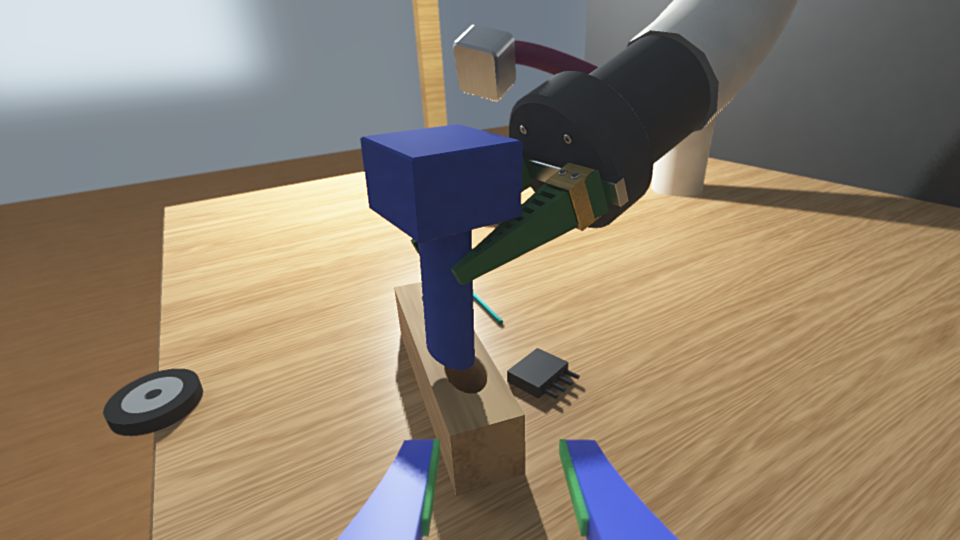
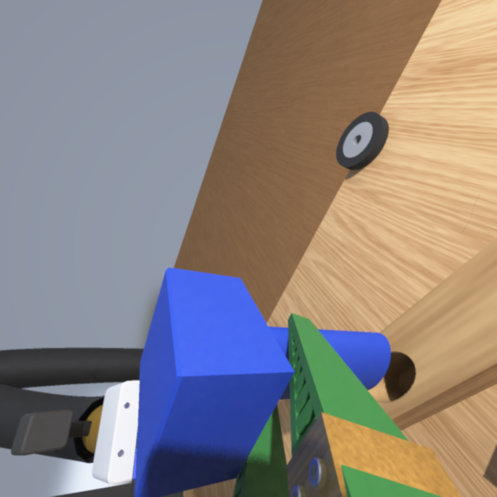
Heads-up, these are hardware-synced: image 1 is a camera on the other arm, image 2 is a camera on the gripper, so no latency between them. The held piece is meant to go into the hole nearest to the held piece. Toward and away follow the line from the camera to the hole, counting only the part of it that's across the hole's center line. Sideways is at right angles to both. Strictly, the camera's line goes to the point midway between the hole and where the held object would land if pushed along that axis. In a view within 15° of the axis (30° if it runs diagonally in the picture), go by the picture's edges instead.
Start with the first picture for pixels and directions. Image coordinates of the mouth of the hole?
(465, 371)
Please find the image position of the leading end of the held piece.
(450, 351)
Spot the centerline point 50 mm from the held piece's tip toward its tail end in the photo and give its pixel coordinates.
(445, 269)
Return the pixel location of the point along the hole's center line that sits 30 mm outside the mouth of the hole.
(462, 325)
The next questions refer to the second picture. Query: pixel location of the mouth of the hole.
(385, 377)
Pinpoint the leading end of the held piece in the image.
(368, 362)
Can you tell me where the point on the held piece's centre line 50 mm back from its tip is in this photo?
(296, 363)
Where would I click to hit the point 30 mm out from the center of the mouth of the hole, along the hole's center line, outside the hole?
(347, 378)
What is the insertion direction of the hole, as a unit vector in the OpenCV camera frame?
[0.88, 0.21, 0.43]
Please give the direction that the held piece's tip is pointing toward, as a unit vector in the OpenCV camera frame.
[0.88, 0.18, 0.44]
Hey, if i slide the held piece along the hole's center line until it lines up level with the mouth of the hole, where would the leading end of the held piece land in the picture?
(382, 362)
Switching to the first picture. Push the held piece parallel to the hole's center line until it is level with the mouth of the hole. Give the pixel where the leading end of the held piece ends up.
(451, 370)
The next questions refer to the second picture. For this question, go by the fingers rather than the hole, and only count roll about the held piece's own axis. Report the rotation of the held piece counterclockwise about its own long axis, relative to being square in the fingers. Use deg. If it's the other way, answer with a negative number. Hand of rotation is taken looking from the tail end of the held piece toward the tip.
0
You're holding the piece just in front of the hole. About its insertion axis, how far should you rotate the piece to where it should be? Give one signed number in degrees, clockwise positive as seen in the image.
+15°
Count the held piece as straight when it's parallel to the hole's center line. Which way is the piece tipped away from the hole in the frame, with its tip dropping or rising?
rising
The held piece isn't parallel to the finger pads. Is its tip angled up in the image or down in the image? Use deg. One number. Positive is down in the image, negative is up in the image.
-1
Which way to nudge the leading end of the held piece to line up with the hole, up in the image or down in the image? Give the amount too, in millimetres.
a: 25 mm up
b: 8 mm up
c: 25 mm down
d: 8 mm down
d
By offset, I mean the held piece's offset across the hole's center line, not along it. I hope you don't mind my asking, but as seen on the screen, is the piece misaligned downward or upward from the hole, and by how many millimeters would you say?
Upward, 8 mm
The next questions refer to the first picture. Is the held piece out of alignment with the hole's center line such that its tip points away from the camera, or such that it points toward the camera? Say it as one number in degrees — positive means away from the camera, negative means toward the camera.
0
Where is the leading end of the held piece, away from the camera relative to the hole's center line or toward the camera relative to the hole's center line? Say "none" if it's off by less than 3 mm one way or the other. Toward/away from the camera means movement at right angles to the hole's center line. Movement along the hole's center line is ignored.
none
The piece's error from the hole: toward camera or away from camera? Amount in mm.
Away from camera, 2 mm.
